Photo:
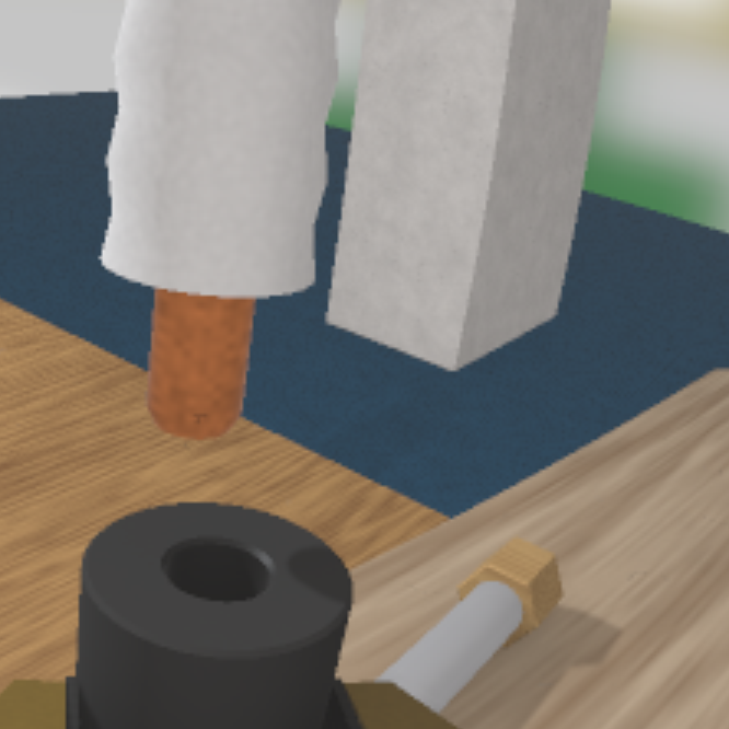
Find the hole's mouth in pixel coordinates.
(219, 567)
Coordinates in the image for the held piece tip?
(192, 421)
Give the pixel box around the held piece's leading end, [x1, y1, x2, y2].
[153, 405, 231, 439]
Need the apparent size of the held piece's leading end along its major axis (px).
78 px
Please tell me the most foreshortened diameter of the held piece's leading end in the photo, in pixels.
33 px
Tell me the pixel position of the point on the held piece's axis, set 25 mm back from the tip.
(224, 85)
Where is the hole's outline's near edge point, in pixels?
(216, 597)
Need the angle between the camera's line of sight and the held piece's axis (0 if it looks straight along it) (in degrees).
65°
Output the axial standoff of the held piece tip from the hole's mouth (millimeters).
9 mm
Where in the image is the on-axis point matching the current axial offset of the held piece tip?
(233, 463)
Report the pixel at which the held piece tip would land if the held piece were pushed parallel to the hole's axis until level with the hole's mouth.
(181, 521)
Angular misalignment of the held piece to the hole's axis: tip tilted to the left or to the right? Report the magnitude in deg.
0°
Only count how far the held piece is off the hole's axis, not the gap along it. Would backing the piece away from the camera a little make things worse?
Yes
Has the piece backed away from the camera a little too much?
Yes
